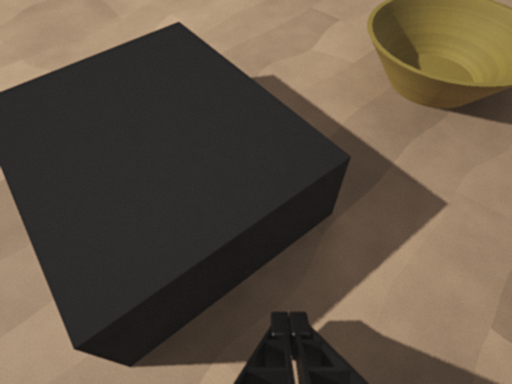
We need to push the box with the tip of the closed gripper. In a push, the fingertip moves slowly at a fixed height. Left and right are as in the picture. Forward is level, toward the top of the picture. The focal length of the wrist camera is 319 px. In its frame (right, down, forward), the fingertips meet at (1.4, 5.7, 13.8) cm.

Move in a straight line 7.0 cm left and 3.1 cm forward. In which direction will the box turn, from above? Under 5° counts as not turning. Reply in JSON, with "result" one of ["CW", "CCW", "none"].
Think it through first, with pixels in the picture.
The push goes from (288, 324) to (143, 259).
In the picture, it goes mostly left.
The center of mass is at (159, 159). Projected to the push's height, it's at (163, 168).
The push's line passes below the center of mass.
Pushing left, below the center of mass, turns it clockwise.
Answer: {"result": "CW"}

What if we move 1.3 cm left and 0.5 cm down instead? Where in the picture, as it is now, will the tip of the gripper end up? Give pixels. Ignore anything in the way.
(257, 327)

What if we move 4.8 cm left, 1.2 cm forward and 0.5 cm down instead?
(184, 298)
